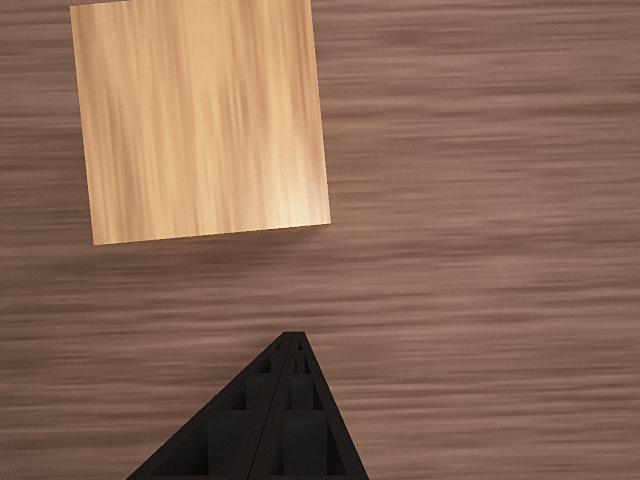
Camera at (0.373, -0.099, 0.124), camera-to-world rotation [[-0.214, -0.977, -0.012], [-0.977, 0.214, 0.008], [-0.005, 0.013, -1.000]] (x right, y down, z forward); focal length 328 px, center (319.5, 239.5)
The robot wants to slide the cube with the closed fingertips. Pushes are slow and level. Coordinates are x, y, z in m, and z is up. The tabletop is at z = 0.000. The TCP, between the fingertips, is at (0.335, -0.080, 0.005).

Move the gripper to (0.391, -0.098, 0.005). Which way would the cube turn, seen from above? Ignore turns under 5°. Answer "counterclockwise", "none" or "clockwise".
counterclockwise

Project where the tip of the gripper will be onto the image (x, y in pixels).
(308, 188)

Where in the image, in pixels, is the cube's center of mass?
(232, 147)

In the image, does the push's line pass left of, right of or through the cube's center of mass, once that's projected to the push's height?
Right of it

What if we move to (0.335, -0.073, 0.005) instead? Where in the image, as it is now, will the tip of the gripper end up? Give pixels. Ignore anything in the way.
(274, 352)

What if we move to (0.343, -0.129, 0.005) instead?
(422, 299)
